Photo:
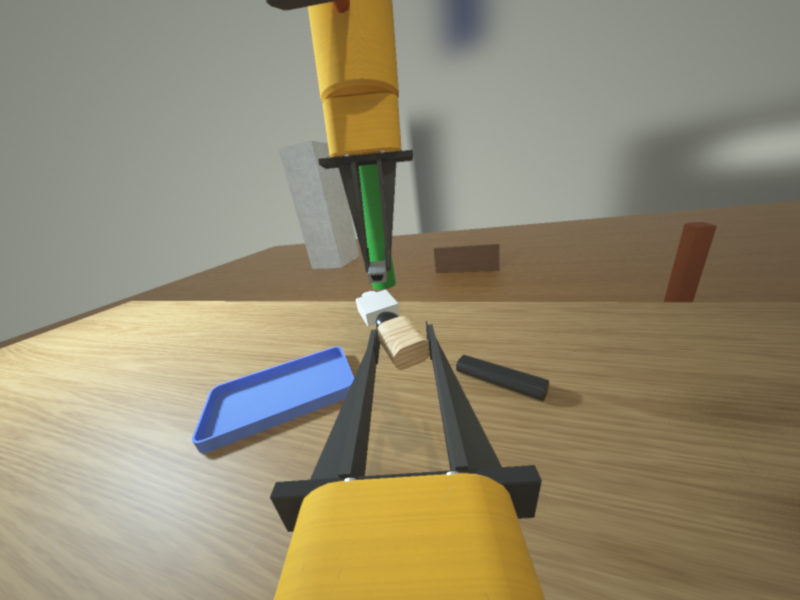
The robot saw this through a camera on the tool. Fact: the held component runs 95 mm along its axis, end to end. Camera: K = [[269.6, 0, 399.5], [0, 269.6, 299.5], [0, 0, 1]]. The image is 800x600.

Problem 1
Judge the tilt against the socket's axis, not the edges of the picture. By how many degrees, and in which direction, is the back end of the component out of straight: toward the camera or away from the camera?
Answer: 8°, toward the camera
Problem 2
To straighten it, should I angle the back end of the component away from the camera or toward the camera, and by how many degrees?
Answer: Away from the camera, 8 degrees
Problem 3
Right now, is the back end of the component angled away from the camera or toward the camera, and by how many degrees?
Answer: Toward the camera, 8 degrees
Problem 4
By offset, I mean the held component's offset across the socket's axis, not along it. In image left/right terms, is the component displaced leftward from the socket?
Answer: Yes
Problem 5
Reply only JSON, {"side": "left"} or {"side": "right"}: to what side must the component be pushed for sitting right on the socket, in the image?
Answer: {"side": "right"}
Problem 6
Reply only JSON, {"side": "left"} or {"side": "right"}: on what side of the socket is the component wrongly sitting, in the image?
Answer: {"side": "left"}
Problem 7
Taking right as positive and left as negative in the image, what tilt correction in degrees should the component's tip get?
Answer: 22°
